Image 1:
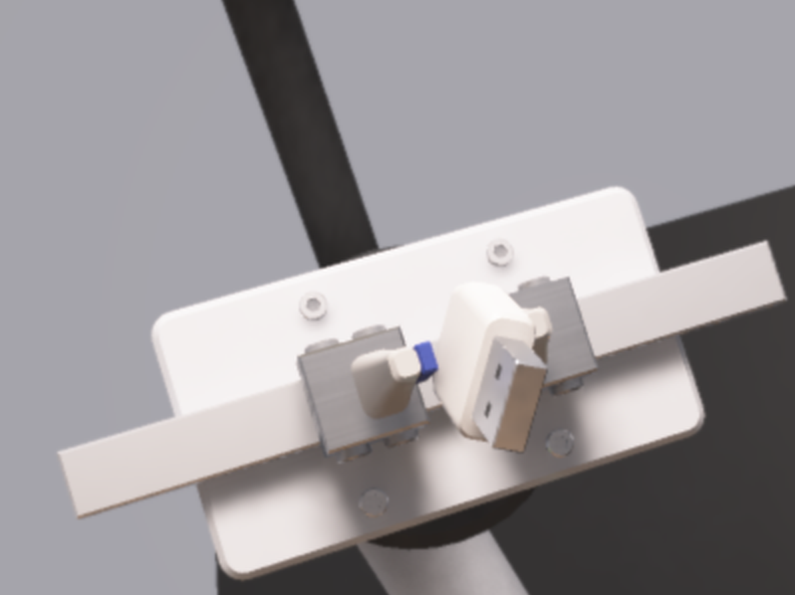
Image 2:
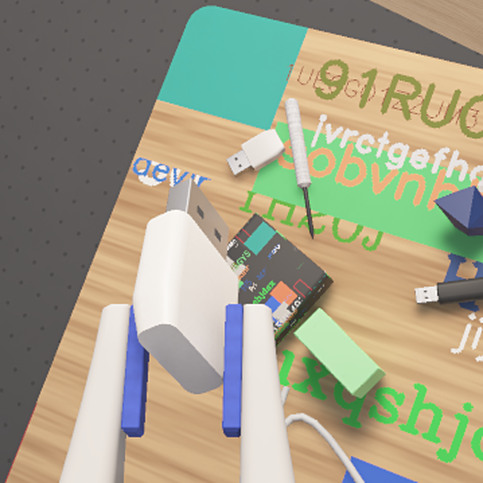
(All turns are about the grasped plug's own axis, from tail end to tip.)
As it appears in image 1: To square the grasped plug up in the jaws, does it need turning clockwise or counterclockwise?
counterclockwise

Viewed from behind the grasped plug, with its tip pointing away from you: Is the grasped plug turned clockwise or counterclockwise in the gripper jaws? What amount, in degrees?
29° counterclockwise

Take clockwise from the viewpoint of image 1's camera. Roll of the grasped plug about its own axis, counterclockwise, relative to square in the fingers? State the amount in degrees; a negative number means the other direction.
-29

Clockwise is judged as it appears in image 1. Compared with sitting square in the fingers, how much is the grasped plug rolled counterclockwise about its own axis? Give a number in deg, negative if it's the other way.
-29

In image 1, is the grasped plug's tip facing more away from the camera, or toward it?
toward
